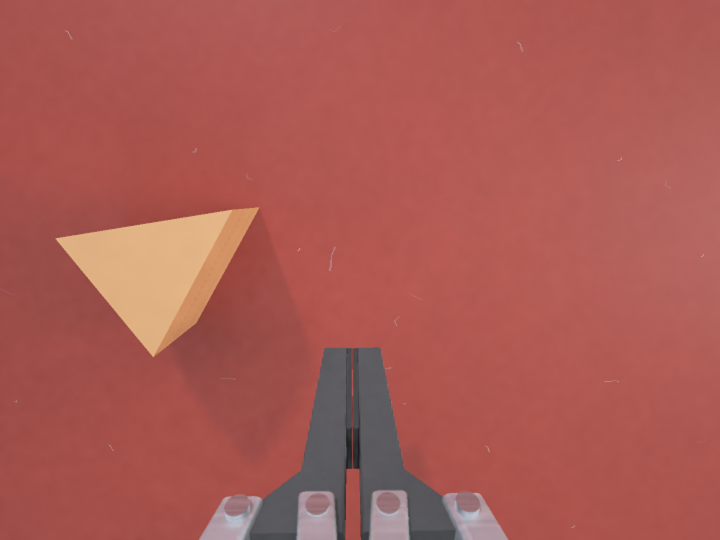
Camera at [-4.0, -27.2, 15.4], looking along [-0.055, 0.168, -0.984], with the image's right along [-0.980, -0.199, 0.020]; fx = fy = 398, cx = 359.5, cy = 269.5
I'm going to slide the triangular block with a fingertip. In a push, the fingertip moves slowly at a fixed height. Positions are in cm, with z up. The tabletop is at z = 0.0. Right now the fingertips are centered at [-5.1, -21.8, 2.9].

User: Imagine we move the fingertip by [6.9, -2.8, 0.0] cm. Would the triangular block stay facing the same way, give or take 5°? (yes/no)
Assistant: no

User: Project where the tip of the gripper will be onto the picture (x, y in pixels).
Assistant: [154, 244]

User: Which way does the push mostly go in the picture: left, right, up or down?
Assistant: left

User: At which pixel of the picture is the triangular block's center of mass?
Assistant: [172, 261]

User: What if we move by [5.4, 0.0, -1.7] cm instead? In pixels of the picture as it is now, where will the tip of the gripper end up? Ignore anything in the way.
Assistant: [209, 320]

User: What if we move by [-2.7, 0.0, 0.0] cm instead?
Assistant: [430, 379]

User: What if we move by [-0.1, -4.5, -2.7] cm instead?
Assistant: [378, 228]

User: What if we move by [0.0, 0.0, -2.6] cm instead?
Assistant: [352, 338]

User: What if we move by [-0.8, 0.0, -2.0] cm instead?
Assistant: [372, 347]
